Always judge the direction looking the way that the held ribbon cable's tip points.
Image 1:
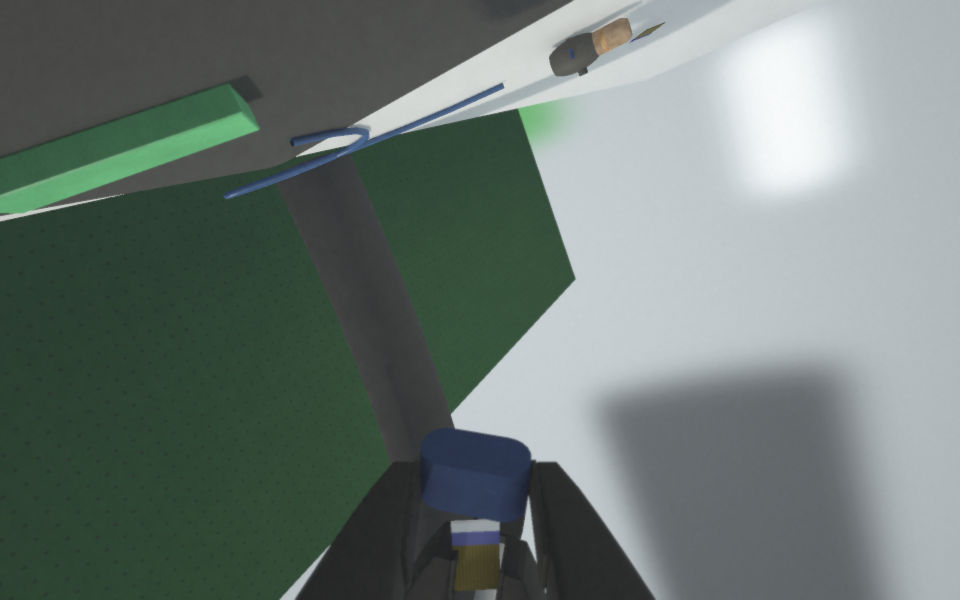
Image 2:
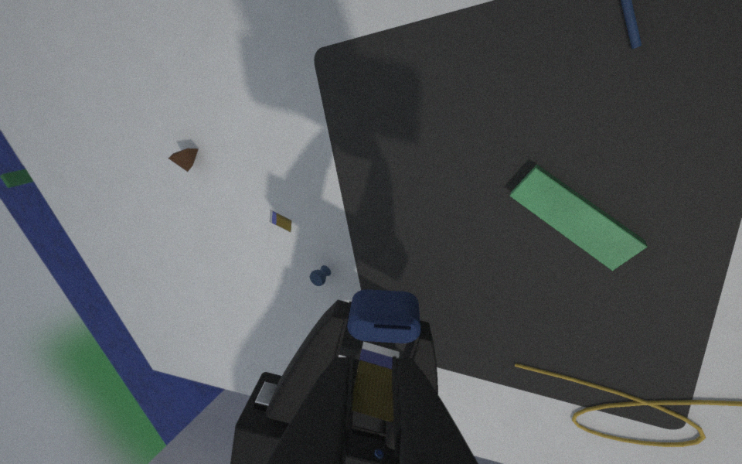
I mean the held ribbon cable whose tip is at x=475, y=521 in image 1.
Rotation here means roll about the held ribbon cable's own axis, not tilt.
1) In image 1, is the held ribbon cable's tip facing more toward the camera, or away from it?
Toward

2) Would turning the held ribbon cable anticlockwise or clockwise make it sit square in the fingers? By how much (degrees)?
14° anticlockwise

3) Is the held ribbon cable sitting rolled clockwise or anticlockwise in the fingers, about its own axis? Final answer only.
Clockwise
